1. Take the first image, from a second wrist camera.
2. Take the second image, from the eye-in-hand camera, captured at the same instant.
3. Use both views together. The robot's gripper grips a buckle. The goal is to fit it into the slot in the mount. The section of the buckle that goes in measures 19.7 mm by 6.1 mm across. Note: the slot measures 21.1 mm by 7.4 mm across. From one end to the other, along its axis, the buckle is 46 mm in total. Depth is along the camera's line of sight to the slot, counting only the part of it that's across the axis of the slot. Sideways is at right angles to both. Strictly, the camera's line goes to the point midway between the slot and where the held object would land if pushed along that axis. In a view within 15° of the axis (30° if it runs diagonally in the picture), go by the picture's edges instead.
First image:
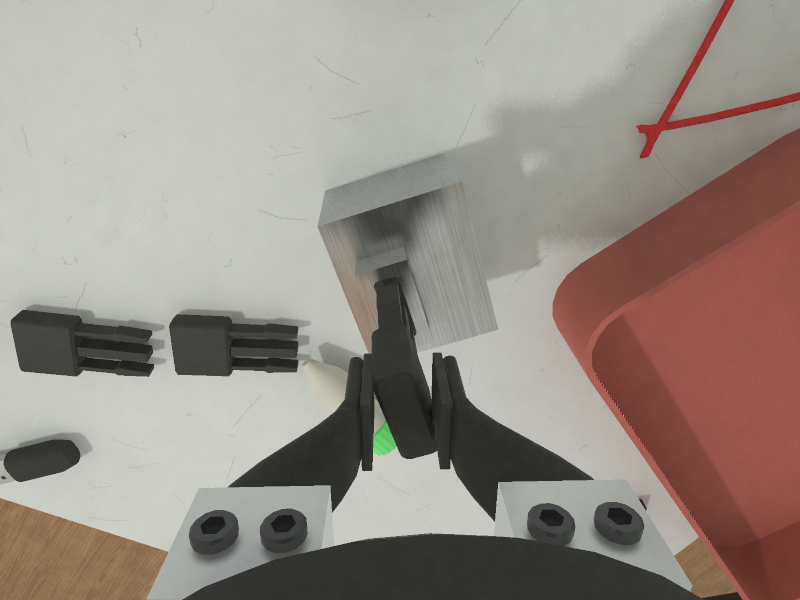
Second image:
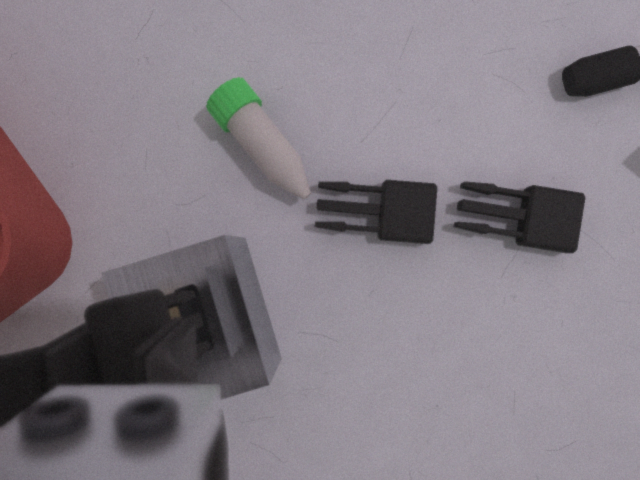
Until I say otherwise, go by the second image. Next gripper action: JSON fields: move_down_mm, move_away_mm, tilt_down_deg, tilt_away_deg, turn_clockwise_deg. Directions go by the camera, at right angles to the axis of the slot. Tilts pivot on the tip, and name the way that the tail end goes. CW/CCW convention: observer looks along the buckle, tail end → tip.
{"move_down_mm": -0.4, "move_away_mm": 0.0, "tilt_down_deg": 0, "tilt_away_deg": 0, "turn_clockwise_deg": 0}

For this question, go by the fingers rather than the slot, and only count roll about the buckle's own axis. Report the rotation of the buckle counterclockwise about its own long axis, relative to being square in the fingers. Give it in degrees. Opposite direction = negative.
16.8
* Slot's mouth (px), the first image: (395, 310)
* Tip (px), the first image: (395, 311)
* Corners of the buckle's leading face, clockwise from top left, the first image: (376, 288), (396, 282), (414, 333), (394, 339)
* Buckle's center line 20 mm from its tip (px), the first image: (400, 351)
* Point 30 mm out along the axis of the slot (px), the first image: (402, 371)
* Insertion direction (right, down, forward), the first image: [-0.06, -0.48, 0.88]
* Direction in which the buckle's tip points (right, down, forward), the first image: [-0.06, -0.48, 0.87]
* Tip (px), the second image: (192, 321)
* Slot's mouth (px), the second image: (193, 319)
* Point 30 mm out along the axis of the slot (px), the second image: (153, 339)
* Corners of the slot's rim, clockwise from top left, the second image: (172, 289), (195, 282), (215, 349), (192, 356)
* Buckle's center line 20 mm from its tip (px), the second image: (167, 334)
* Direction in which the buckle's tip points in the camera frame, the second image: [0.02, 0.02, 1.00]
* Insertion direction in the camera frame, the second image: [0.02, 0.02, 1.00]
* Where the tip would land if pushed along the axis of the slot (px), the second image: (194, 320)
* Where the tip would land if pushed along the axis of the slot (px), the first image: (395, 308)
